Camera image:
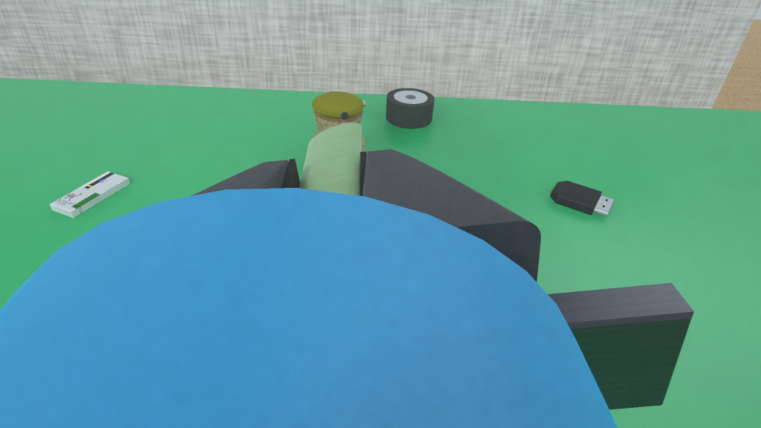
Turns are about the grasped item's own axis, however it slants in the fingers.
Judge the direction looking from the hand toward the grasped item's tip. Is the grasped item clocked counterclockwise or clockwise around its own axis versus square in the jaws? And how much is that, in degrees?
16.8° counterclockwise

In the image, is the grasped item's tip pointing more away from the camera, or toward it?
away
